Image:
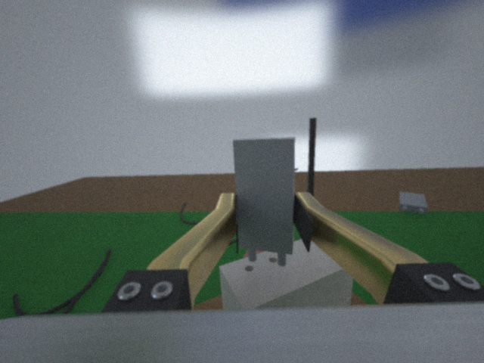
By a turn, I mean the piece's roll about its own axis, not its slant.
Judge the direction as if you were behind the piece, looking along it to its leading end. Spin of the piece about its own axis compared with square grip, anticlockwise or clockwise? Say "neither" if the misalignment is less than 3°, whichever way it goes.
Clockwise
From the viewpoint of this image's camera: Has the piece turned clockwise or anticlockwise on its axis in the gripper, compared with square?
Clockwise
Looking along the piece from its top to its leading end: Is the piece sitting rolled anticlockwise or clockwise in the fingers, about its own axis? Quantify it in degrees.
19° clockwise
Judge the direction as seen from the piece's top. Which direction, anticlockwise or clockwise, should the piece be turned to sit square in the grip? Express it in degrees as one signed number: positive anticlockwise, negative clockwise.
19
